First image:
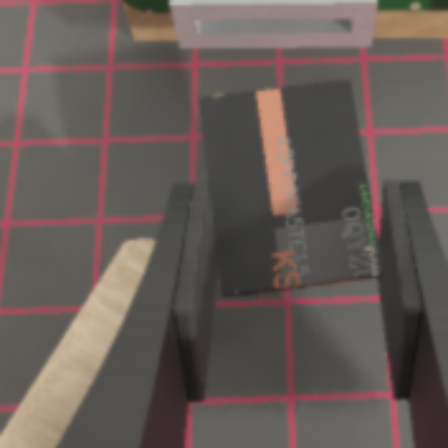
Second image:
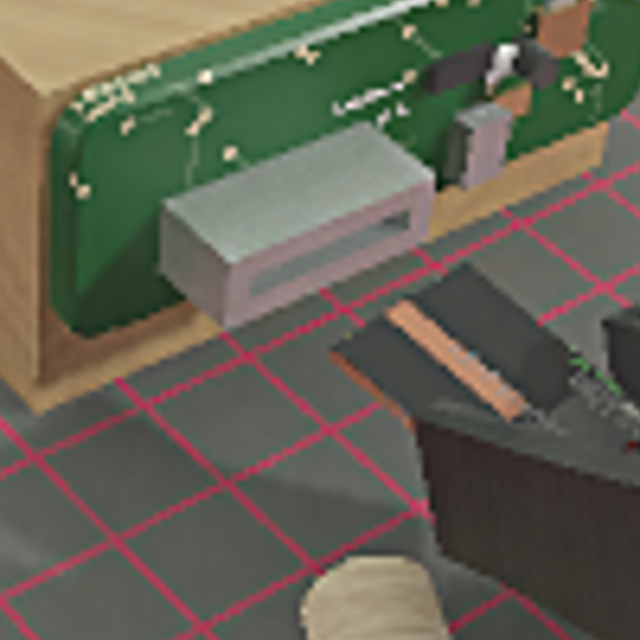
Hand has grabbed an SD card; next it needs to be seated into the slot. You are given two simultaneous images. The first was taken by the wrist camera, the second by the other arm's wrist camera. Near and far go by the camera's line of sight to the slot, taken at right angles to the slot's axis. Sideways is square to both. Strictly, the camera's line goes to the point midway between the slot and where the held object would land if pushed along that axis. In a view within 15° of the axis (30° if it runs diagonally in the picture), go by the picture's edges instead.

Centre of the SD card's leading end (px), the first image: [274, 90]
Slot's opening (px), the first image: [274, 26]
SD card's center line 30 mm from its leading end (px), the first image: [301, 273]
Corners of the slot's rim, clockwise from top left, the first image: [195, 19], [353, 18], [351, 33], [198, 34]
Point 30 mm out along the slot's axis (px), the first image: [274, 189]
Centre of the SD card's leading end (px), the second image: [397, 307]
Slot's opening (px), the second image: [332, 252]
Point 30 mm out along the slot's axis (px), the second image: [494, 390]
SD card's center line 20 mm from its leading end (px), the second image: [518, 410]
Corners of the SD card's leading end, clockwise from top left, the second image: [330, 345], [464, 260], [460, 271], [327, 357]
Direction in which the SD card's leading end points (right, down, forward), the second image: [-0.67, -0.59, 0.44]
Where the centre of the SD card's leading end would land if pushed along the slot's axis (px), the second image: [332, 251]
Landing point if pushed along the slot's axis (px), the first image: [274, 26]
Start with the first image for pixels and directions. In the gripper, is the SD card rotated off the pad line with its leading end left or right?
Left
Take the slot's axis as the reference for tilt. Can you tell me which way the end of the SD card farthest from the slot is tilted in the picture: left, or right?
Right
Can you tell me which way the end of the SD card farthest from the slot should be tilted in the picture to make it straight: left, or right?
Left
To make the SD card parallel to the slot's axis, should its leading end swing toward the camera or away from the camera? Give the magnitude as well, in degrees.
Away, 8°
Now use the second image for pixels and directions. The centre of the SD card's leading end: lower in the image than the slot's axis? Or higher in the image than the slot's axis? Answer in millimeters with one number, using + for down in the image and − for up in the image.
0
